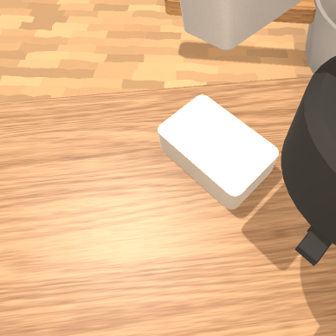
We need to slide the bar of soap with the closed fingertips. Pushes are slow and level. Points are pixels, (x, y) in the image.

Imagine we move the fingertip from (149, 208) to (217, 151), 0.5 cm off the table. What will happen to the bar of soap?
It slides along with almost no turn.
